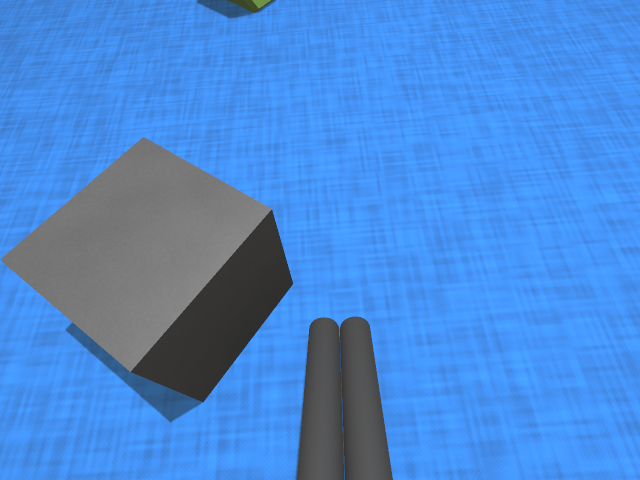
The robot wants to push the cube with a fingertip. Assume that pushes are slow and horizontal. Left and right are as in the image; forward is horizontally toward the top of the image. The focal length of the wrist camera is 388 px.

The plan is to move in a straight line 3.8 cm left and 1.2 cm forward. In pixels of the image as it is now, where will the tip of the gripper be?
(238, 307)

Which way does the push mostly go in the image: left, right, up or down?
left

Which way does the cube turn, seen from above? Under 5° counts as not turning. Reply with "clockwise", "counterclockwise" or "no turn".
no turn

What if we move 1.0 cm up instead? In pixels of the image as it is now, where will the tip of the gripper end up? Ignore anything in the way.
(339, 329)

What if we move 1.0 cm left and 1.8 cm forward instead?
(311, 291)
